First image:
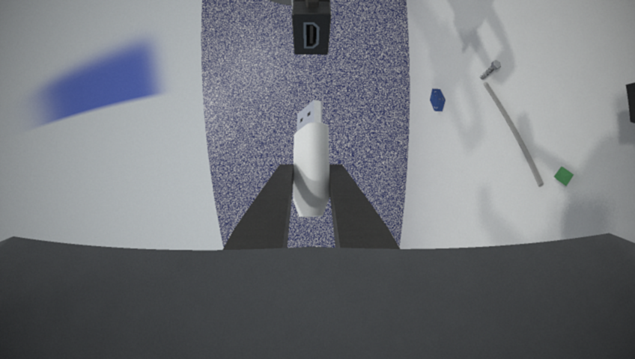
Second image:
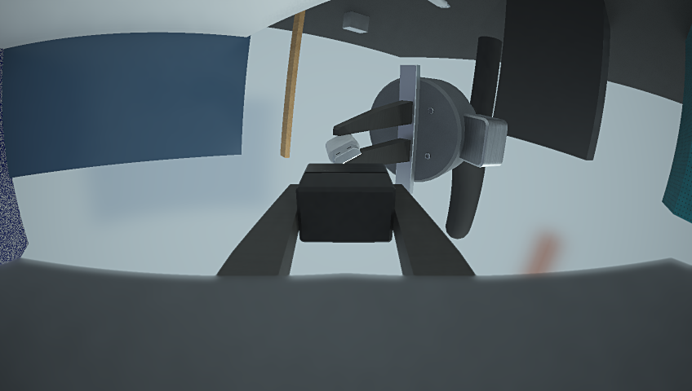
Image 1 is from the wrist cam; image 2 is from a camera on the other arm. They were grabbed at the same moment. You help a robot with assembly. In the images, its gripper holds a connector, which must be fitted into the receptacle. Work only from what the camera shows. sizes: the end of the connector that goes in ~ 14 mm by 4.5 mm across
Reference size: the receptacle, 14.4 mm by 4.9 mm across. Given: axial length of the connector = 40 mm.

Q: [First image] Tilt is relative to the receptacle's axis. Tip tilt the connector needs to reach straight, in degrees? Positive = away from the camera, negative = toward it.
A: +7.7°

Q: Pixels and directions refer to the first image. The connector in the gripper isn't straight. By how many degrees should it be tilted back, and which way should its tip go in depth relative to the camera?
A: 7.7°, tip away from the camera

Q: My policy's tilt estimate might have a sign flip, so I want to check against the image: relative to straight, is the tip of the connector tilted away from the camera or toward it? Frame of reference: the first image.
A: The tip is tilted toward the camera.

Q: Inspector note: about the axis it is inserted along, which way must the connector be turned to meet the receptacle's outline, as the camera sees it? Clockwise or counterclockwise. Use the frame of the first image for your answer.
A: counterclockwise

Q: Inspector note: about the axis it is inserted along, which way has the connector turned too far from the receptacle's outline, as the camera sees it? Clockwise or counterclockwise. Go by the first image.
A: clockwise
